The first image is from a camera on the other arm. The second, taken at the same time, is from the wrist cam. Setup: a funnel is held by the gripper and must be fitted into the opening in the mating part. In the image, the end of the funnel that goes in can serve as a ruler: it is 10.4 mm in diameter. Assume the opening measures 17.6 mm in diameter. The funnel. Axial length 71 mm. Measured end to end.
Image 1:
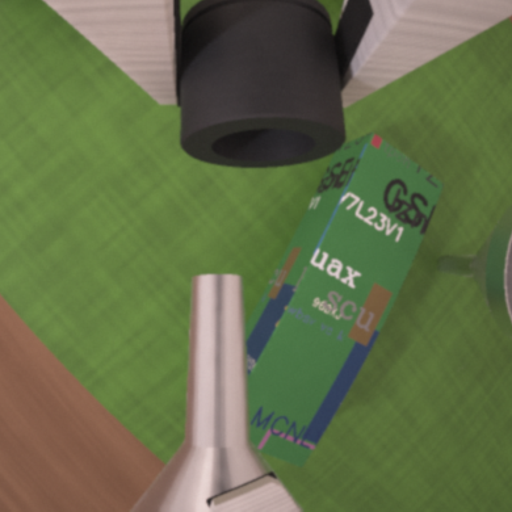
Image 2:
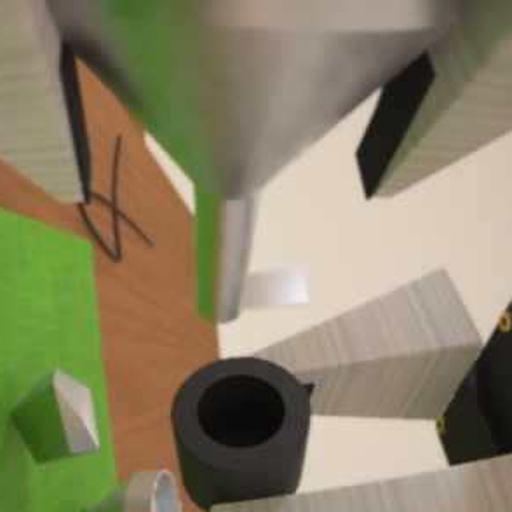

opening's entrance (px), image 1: (263, 146)
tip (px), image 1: (217, 277)
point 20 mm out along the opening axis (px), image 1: (267, 267)
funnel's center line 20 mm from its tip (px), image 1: (217, 400)
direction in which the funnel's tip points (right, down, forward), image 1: [0.00, -0.95, 0.30]
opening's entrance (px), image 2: (241, 409)
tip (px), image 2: (219, 306)
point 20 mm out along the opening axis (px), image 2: (239, 343)
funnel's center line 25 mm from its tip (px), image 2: (227, 190)
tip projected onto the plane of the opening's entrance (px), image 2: (223, 380)
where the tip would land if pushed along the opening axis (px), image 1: (215, 150)
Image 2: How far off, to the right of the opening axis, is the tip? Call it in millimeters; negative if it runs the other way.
-3
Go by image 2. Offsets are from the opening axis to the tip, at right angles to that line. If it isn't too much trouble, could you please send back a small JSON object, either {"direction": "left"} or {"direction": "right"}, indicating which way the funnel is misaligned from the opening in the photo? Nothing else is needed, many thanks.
{"direction": "left"}
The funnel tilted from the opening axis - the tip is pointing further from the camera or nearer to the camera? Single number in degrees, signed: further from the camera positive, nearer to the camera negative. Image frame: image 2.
-1
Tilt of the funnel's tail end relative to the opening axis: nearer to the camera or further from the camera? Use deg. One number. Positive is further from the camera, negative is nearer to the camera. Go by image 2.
1
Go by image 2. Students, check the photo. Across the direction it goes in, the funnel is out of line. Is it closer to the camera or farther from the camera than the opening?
Farther
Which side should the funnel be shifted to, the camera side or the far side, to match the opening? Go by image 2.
The camera side, 8 mm.
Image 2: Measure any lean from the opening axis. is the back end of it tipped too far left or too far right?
right
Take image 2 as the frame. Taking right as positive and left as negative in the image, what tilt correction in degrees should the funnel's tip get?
6°
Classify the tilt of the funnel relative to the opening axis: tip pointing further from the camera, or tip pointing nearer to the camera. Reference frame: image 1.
further
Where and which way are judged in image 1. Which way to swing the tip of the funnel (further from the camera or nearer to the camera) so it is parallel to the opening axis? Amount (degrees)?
6 degrees nearer
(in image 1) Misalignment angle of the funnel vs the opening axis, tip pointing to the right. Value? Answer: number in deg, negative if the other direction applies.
-1
